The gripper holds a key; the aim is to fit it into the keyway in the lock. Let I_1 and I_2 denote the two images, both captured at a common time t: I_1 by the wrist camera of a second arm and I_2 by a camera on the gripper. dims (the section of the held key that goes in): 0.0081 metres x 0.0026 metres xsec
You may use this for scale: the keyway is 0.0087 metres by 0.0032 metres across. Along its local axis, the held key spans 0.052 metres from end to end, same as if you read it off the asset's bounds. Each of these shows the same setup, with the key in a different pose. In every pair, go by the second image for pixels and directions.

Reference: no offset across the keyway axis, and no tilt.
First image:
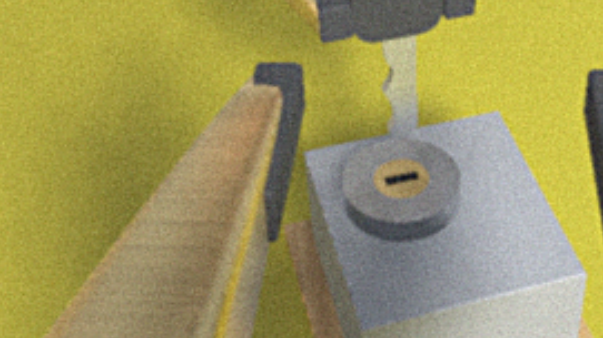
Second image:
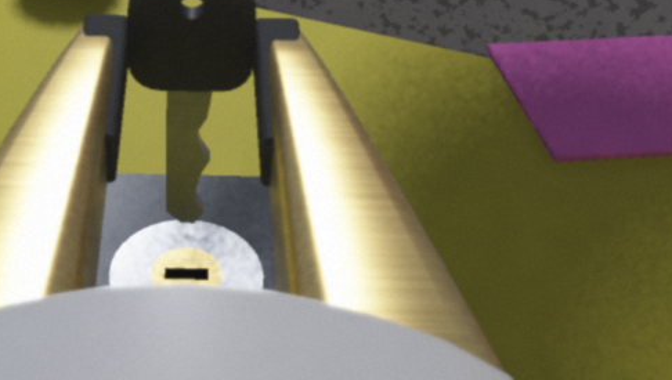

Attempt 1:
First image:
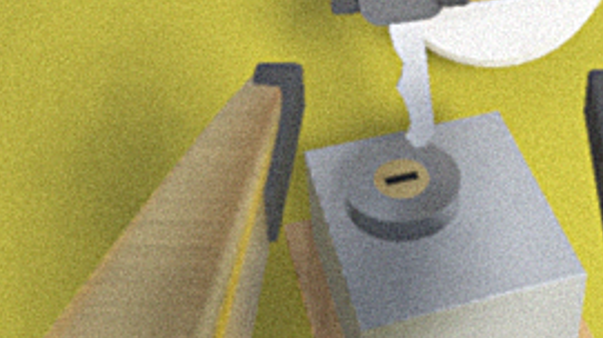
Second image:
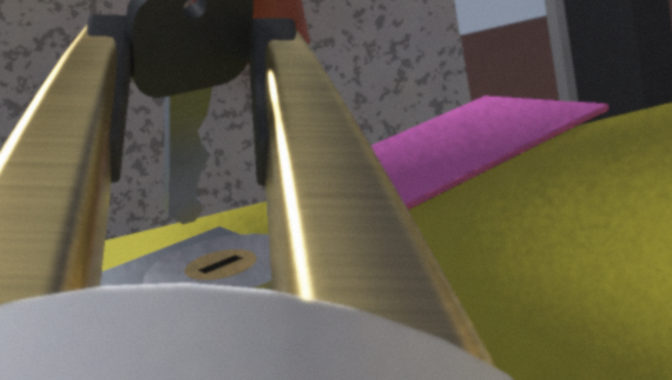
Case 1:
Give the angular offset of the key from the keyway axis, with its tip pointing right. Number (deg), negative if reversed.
-10
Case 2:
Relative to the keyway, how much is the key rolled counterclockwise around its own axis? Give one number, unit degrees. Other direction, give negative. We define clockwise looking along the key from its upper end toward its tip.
-10
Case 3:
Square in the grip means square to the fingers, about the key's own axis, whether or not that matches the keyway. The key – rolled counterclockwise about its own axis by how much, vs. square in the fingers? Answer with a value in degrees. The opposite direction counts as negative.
22
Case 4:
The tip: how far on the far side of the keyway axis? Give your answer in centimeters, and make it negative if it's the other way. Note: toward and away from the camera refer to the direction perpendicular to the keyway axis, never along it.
-0.14
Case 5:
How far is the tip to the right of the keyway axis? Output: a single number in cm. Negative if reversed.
-0.45
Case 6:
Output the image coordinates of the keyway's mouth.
(220, 264)
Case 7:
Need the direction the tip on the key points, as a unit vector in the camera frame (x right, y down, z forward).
[-0.01, 0.83, 0.56]
